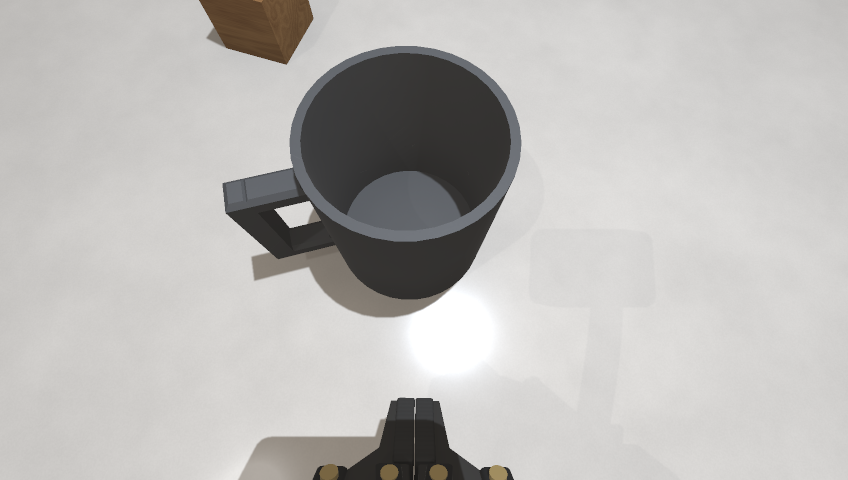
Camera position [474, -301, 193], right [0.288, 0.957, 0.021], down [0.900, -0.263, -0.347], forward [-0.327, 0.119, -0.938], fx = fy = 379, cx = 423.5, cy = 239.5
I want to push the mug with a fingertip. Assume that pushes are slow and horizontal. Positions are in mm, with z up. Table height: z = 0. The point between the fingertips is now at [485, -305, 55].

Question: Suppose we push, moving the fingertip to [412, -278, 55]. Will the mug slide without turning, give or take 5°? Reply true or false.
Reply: false

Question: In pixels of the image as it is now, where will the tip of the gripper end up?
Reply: [429, 207]

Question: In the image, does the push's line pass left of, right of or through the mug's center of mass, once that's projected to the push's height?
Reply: Right of it
